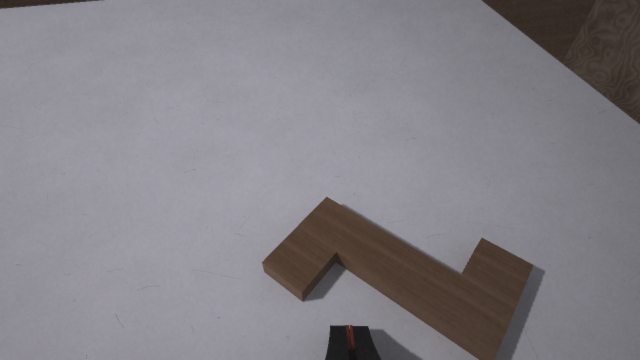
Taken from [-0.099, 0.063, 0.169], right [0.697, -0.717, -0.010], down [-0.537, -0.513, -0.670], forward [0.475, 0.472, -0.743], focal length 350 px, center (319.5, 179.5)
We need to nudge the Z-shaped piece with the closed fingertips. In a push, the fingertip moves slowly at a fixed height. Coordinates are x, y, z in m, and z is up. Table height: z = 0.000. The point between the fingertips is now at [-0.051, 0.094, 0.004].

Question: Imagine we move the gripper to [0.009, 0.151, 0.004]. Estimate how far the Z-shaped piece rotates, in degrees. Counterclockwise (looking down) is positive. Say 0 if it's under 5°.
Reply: -39
